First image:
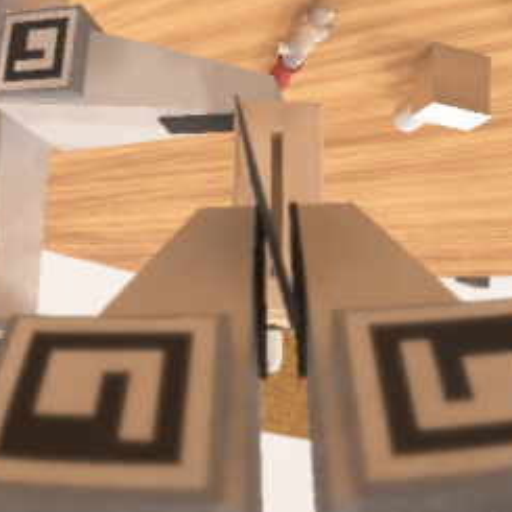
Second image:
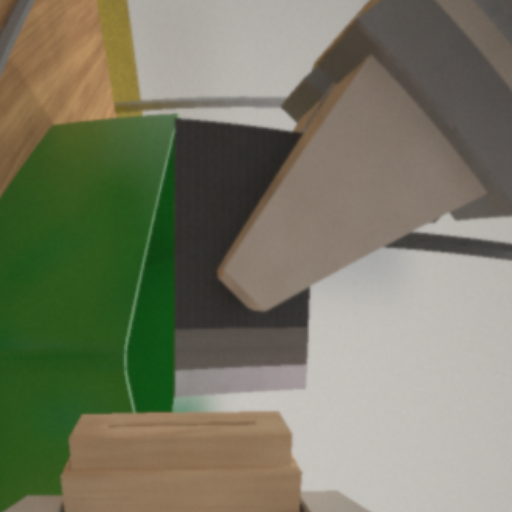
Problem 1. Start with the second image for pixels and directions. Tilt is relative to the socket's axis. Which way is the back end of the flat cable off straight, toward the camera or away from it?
Away from the camera, by 2°.

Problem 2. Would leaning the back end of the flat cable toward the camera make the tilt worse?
No

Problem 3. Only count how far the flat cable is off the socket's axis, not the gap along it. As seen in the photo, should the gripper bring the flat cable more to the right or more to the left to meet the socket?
It should bring it more to the left.

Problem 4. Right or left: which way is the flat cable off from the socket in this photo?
It's off to the right.
